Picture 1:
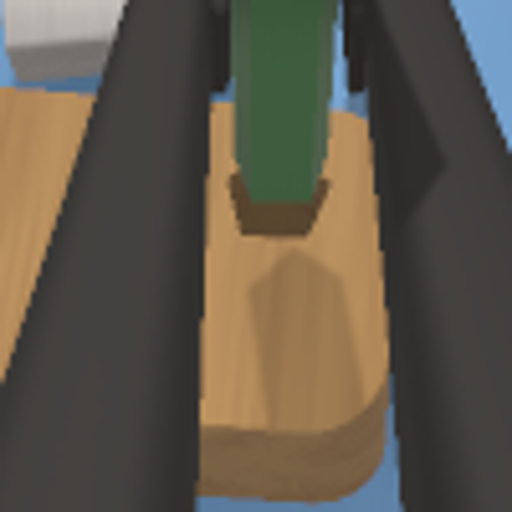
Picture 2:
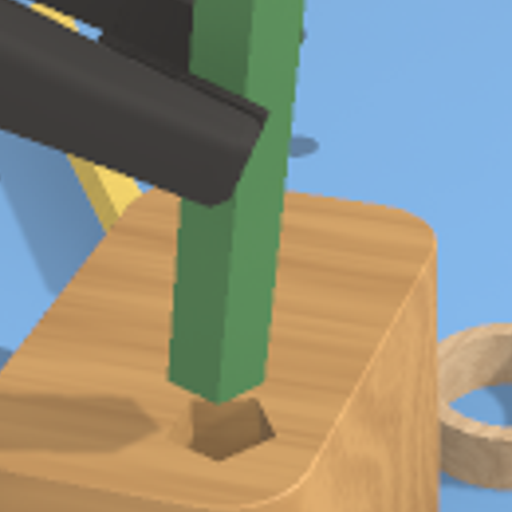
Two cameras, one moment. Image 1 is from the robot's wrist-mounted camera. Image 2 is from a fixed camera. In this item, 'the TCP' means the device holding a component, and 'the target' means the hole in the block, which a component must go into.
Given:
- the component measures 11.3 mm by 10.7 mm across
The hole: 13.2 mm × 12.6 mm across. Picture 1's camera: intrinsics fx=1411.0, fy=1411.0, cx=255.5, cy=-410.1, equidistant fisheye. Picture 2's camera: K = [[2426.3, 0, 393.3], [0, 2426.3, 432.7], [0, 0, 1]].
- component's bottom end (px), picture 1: [280, 169]
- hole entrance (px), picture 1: [277, 196]
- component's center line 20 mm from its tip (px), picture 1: [283, 70]
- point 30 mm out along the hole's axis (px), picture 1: [262, 88]
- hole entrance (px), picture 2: [221, 426]
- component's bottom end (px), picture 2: [215, 373]
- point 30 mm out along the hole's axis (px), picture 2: [205, 211]
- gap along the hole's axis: 8.4 mm
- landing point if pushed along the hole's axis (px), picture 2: [219, 431]
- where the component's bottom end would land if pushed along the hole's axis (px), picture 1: [284, 196]

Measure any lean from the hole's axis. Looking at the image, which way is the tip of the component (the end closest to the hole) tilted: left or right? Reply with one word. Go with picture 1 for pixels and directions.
left

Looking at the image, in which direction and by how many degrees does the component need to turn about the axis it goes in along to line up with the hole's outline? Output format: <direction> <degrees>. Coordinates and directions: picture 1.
clockwise 5

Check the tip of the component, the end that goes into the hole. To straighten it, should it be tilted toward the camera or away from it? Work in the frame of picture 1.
Away from it

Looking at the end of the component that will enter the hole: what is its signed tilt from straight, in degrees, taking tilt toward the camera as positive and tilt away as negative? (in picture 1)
8°
